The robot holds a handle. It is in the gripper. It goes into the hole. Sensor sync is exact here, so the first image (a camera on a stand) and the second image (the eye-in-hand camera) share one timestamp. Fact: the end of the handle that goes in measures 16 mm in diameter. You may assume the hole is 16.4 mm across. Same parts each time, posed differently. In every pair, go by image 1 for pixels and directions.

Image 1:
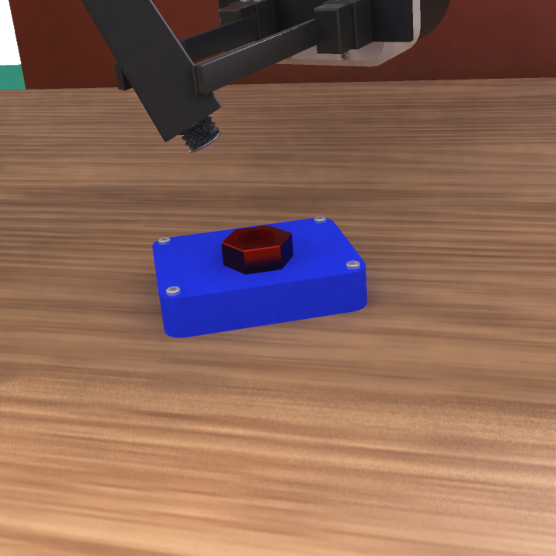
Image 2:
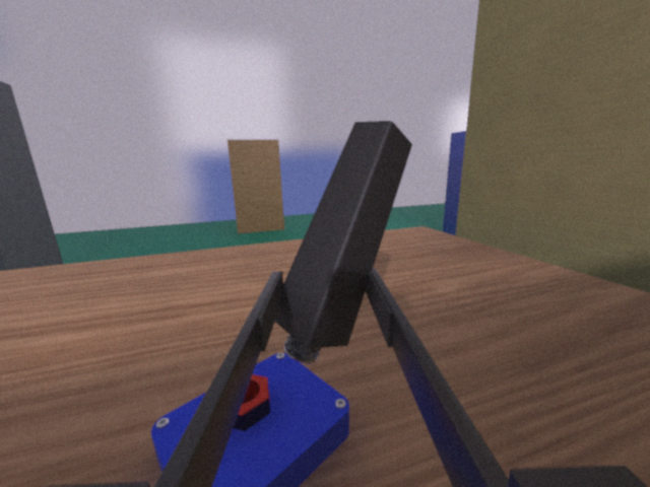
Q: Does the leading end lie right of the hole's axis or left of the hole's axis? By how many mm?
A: Left, 16.6 mm

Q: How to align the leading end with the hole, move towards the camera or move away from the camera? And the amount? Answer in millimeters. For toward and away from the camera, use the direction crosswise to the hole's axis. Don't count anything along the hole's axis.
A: Towards, 30.3 mm

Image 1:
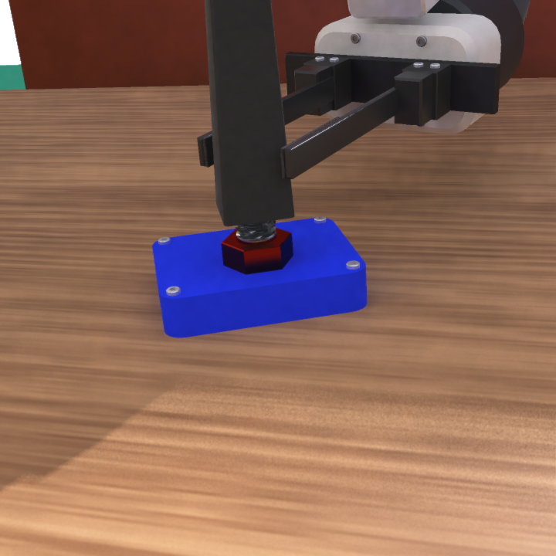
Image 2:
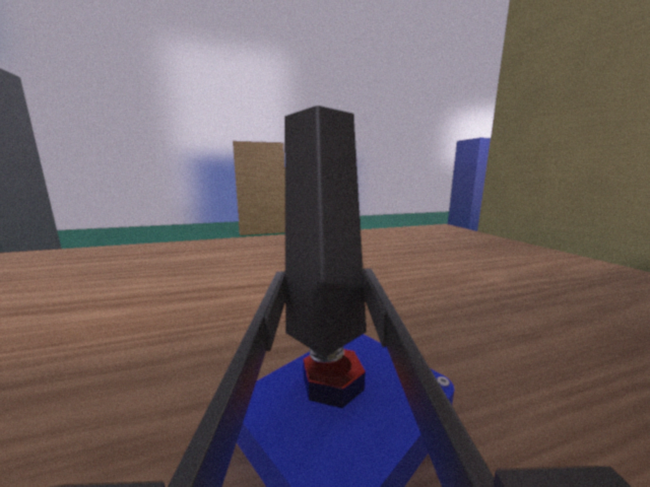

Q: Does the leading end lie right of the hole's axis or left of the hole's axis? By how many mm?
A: Right, 0.1 mm

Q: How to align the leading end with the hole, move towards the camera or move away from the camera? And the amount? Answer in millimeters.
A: Away, 4.9 mm

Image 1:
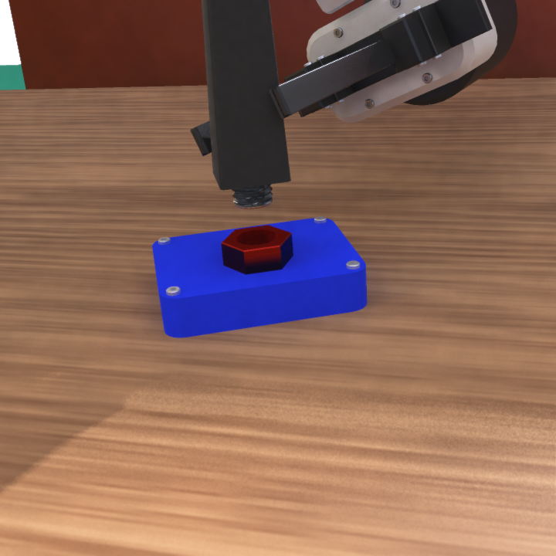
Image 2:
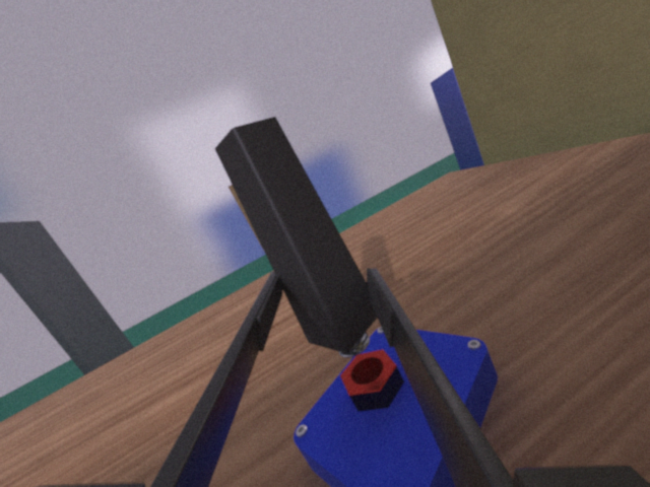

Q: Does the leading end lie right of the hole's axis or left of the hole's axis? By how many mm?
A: Left, 0.1 mm

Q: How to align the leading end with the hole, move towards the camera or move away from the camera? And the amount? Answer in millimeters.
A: 0.0 mm

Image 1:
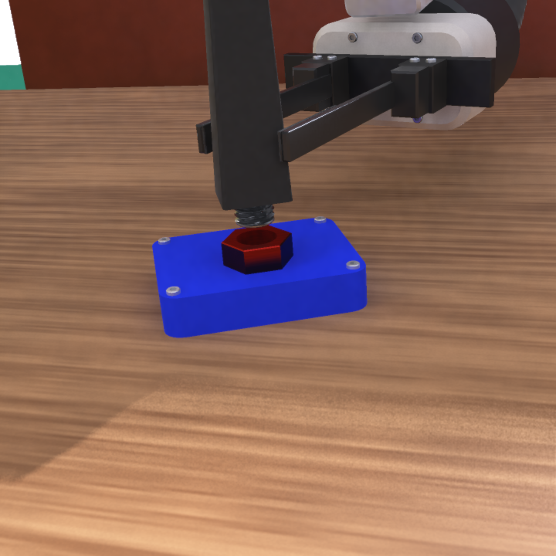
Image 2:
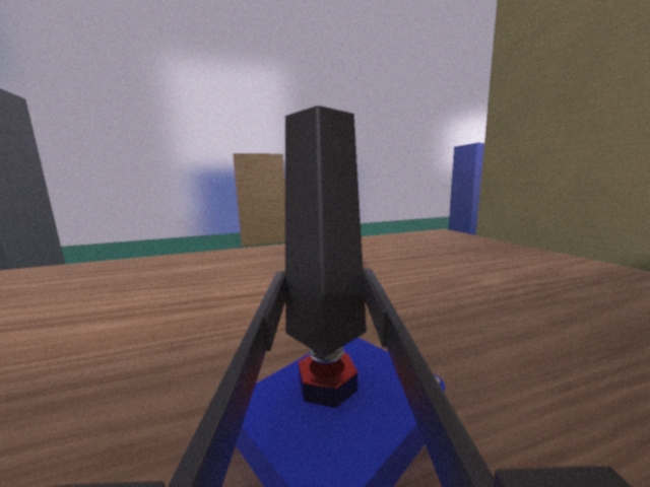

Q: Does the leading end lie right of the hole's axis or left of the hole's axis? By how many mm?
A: 0.0 mm

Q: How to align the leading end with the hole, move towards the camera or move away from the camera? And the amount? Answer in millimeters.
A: Away, 0.1 mm

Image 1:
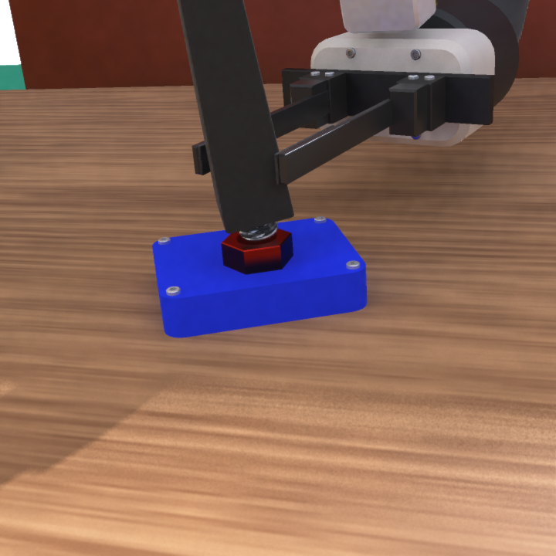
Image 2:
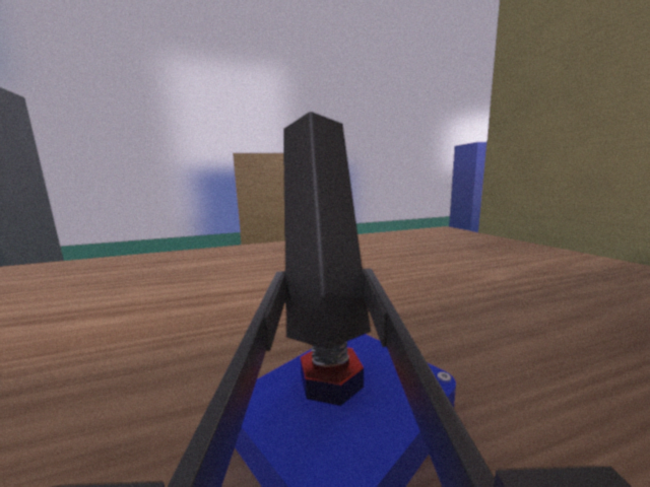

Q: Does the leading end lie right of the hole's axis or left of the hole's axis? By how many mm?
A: Right, 1.3 mm

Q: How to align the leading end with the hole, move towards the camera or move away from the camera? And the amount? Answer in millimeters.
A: Towards, 1.4 mm

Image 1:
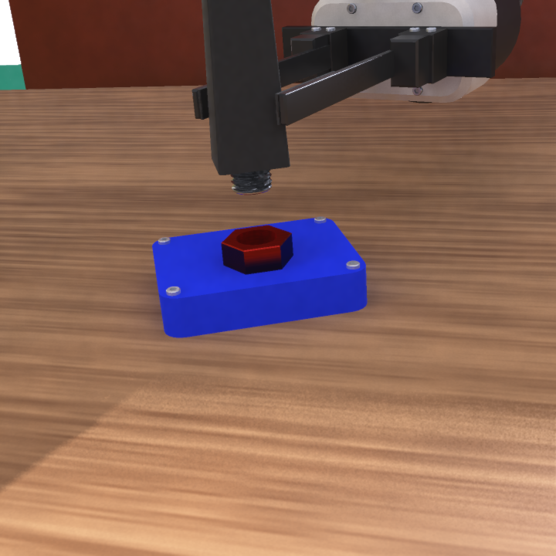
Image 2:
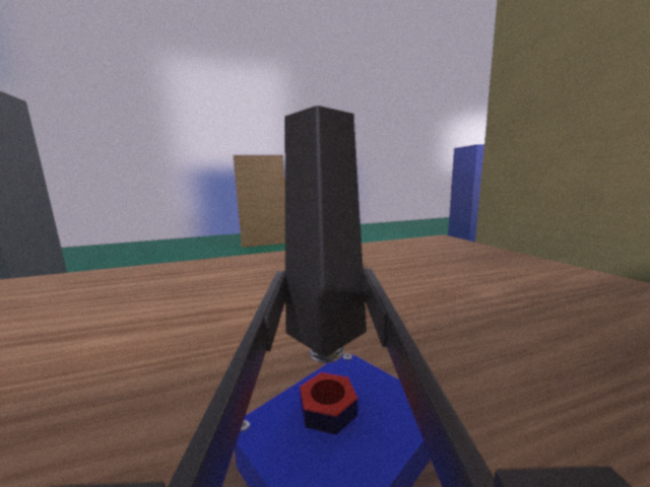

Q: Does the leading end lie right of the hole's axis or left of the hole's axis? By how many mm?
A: 0.0 mm

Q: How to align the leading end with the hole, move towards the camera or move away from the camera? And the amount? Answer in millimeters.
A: 0.0 mm
